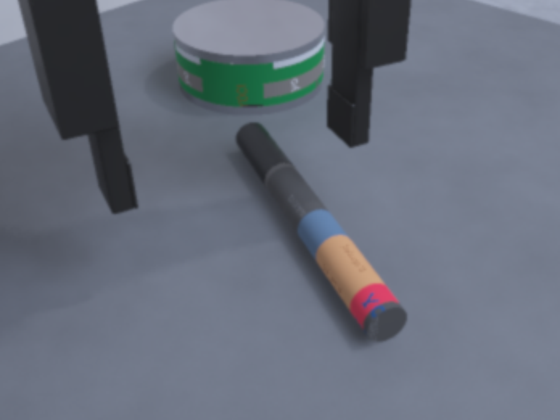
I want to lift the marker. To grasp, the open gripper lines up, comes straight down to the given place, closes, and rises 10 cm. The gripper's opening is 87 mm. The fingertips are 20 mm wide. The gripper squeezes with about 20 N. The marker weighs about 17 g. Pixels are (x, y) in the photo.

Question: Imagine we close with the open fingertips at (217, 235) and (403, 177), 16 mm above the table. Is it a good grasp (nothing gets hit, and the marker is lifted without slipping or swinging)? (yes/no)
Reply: no
